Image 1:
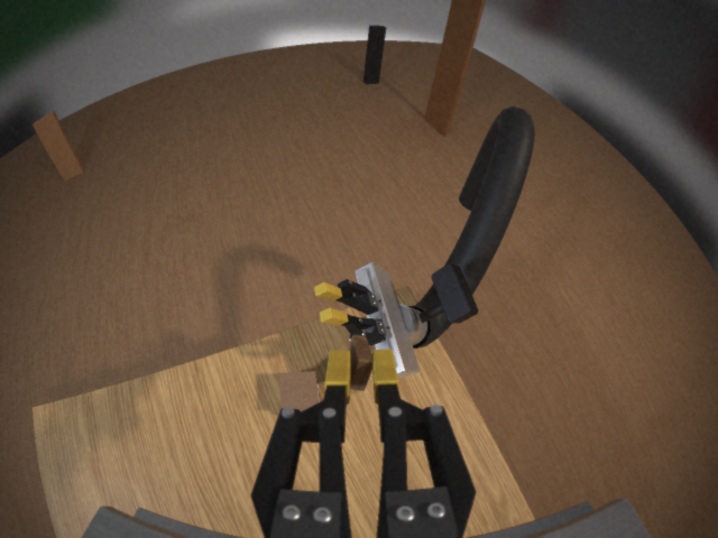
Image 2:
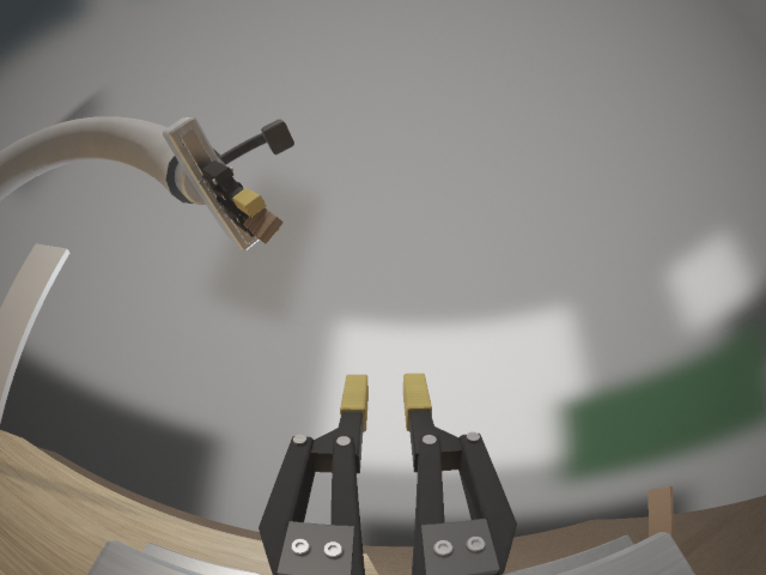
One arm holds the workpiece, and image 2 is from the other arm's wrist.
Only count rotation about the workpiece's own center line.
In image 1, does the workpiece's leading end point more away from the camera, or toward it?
away

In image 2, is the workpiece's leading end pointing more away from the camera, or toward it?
toward

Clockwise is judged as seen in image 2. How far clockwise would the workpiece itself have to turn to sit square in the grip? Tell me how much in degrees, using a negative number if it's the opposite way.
17
